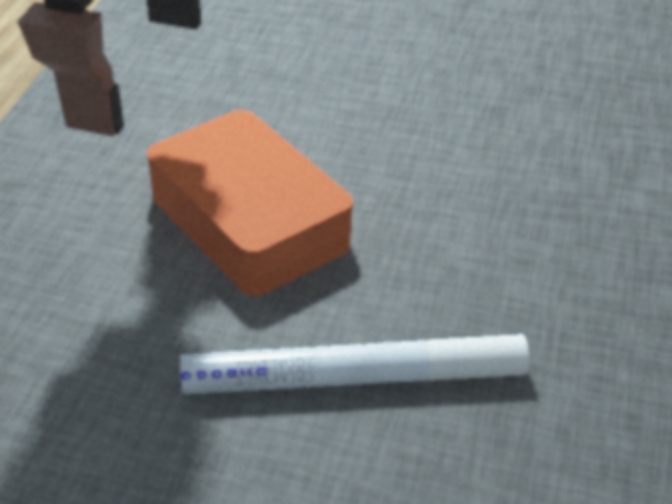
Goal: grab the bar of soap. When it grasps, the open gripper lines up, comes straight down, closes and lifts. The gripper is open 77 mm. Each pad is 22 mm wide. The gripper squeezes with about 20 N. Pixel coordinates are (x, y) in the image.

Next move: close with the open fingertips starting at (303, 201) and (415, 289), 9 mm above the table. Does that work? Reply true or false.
false
